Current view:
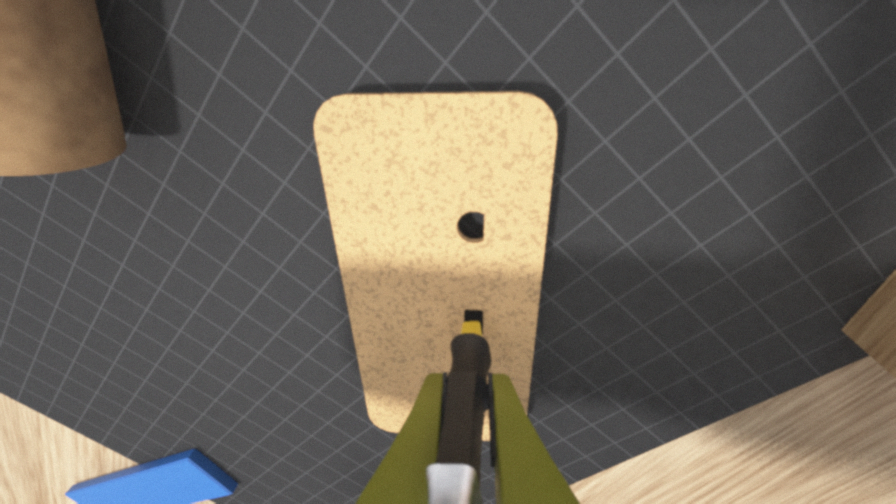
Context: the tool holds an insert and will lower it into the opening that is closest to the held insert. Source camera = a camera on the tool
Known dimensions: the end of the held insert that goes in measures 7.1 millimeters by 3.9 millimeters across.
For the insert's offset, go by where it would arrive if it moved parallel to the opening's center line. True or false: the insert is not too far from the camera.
False
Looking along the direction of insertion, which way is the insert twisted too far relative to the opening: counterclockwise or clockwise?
counterclockwise
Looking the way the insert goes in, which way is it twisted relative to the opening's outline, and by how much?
Counterclockwise, 8°
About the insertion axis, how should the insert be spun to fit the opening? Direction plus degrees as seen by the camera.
CW 8°
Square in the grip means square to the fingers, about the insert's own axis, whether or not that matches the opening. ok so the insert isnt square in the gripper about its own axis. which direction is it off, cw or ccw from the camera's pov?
ccw
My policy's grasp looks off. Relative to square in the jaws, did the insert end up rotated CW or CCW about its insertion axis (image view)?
CCW
